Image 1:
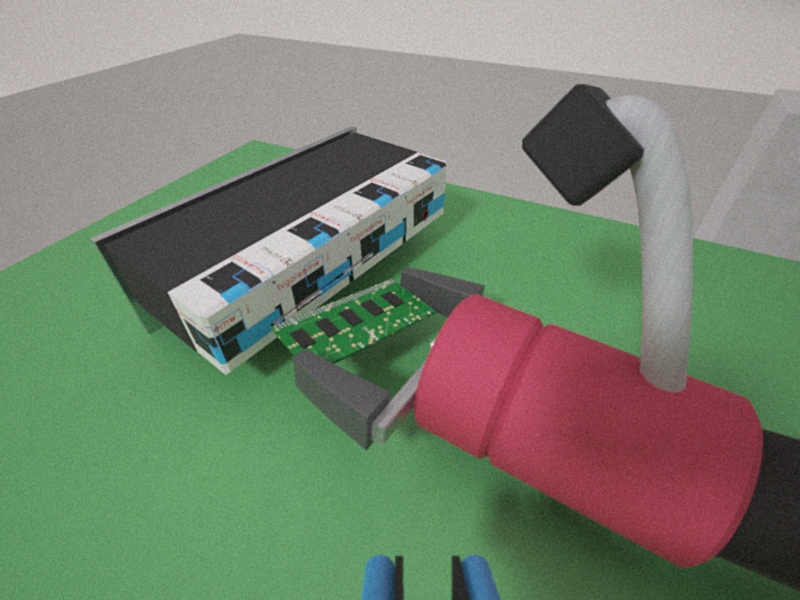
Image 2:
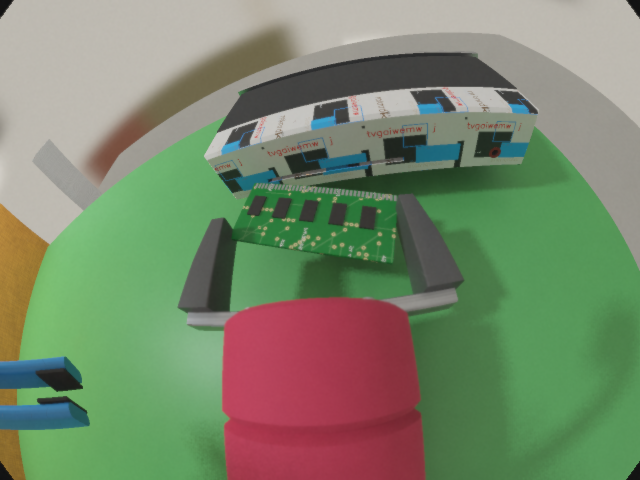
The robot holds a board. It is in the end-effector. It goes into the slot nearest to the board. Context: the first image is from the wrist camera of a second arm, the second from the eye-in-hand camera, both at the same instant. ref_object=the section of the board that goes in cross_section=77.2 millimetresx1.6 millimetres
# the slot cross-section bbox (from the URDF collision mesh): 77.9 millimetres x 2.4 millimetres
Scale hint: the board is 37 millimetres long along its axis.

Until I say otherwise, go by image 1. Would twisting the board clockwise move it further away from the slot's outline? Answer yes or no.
Yes
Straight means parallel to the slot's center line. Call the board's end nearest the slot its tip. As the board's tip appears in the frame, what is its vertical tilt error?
Tip tilted up
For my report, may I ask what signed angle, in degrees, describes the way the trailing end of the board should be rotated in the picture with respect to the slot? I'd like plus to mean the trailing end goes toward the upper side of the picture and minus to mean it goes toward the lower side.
+9°
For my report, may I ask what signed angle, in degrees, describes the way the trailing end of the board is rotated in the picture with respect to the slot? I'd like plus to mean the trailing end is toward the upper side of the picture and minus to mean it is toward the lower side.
-9°
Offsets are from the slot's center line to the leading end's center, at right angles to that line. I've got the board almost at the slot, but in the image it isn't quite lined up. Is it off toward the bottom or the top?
bottom
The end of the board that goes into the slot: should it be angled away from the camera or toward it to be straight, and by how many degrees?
Toward the camera, 6°
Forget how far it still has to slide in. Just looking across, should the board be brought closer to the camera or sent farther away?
farther away
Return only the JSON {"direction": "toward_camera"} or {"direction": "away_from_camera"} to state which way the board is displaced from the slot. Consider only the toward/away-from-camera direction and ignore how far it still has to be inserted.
{"direction": "toward_camera"}
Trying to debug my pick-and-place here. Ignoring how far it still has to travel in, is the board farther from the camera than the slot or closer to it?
Closer
